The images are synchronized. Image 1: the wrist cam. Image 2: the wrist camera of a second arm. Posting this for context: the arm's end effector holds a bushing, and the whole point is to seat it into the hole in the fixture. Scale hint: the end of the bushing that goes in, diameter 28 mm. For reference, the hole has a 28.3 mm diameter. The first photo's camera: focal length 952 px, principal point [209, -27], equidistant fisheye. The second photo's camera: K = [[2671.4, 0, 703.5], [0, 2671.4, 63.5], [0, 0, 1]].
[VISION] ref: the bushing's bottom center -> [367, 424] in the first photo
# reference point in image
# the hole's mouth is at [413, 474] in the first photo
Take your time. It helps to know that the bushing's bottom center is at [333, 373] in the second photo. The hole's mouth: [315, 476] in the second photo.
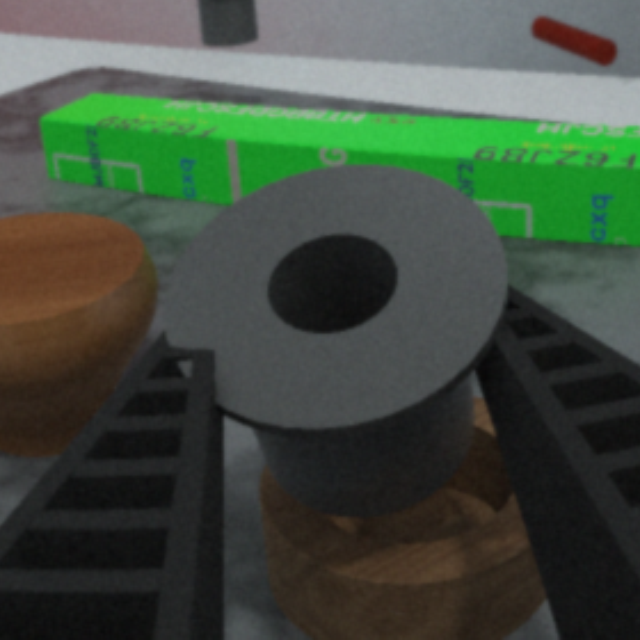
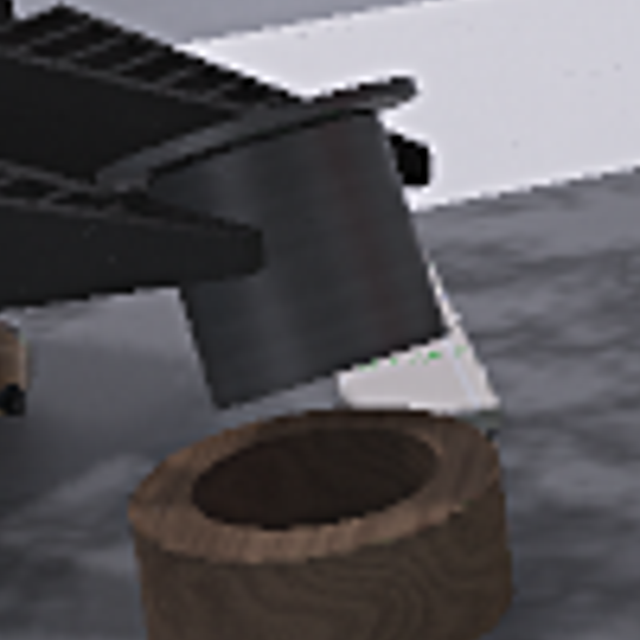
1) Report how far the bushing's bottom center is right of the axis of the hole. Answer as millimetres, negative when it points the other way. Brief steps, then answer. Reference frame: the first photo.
Bottom at [367, 424], hole at [413, 474]
Gap along the axis ≈ 10.2 mm
Pushed straight in, it lands at [369, 482]
Its miss has a component of 44.1 px left
Scale that way ≈ 7.38 px/mm
Offset = 44.1 / 7.38 = 6.0 mm
Answer: -6.0
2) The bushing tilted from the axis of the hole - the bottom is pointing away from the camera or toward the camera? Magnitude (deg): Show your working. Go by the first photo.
If it were straight, the bushing would be seen about 53° from end-on
It's seen about 33° from end-on
Its top leans 53 - 33 = 20° toward the camera, so its bottom points away from the camera
Answer: 20° away
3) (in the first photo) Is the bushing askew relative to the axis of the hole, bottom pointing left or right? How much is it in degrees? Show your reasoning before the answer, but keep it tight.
Bottom at [367, 424]
20 mm back along its center line: [345, 335]
If it were straight, that would be at [361, 294]
The difference has a component of 15.9 px left
At about 8.45 px/mm, that's 15.9 / 8.45 = 1.9 mm
Its top leans asin(1.9 / 20) = 5° that way, so its bottom points right
Answer: 5° right
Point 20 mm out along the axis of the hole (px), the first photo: [412, 355]
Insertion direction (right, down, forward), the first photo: [0.10, 0.98, 0.15]
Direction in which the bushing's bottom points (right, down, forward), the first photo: [0.24, 0.85, 0.48]
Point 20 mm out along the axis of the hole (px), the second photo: [293, 311]
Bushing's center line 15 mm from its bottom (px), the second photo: [294, 248]
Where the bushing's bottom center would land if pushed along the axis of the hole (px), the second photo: [343, 455]
